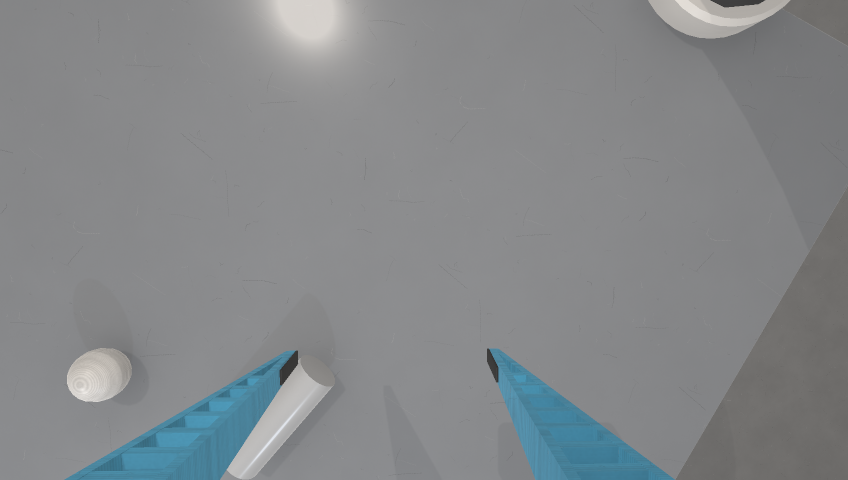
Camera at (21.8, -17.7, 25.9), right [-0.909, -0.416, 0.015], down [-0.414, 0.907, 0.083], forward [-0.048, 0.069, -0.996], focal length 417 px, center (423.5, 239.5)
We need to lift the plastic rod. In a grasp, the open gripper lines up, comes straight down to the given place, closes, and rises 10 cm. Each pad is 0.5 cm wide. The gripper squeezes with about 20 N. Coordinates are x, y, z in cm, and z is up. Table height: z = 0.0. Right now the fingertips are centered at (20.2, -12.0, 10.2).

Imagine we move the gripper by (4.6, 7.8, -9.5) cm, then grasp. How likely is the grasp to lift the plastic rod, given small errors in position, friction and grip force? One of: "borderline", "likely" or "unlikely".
likely

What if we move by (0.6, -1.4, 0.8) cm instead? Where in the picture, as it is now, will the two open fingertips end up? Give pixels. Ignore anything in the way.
(290, 325) and (491, 323)

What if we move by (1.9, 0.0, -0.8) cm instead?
(259, 330) and (440, 328)
